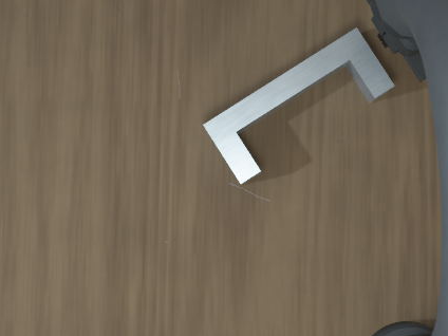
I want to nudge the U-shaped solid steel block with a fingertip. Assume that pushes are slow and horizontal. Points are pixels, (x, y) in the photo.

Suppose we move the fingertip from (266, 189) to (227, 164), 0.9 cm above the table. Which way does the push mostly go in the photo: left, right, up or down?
left

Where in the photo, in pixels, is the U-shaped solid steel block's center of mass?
(292, 98)

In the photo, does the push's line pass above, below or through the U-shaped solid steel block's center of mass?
Below it

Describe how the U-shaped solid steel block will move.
It slides, and turns clockwise by about 15° (seen from above).
